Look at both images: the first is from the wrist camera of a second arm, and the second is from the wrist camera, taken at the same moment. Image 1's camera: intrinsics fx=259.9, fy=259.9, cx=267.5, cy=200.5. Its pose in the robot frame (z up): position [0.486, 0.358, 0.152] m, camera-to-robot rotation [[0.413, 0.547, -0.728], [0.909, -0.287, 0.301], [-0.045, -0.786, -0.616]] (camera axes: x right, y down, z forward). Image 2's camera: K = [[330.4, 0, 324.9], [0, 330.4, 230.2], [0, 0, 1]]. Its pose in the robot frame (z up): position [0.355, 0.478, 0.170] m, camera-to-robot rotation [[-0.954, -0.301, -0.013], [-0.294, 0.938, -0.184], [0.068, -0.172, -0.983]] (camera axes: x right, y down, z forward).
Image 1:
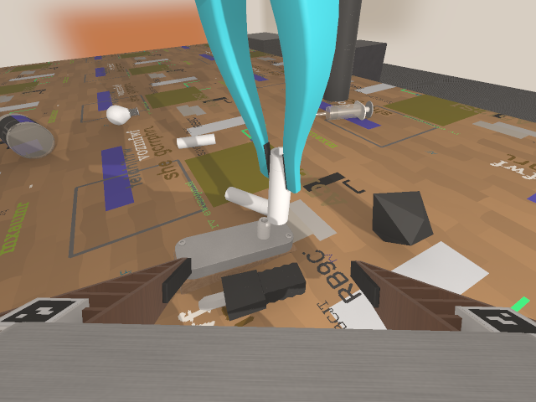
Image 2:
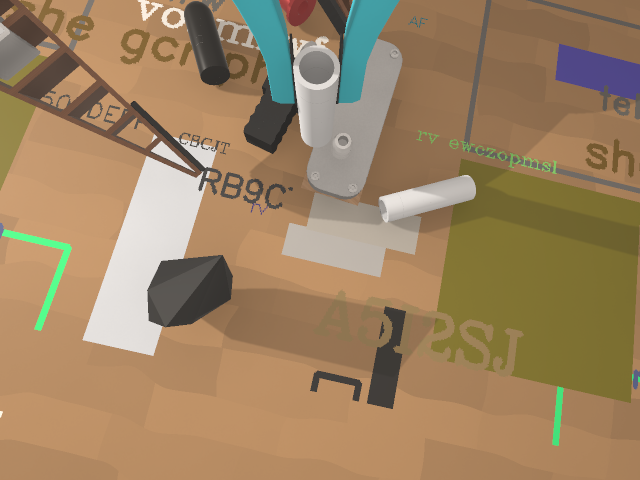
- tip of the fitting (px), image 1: x=264, y=220
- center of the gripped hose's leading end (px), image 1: x=277, y=218
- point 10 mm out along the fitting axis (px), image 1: x=265, y=209
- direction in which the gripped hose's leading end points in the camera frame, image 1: [-0.04, 0.80, 0.60]
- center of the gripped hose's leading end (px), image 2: x=316, y=132
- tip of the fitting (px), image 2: x=343, y=140
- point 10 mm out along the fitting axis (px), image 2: x=345, y=133
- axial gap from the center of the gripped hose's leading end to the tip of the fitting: 0.0099 m
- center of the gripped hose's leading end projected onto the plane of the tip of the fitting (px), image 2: x=316, y=140
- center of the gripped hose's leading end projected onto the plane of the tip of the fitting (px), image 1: x=276, y=229
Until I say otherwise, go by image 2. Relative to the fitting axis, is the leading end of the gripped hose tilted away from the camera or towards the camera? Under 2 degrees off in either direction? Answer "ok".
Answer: towards
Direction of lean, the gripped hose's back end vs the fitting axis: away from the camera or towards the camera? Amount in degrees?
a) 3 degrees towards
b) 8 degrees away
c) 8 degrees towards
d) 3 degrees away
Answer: d
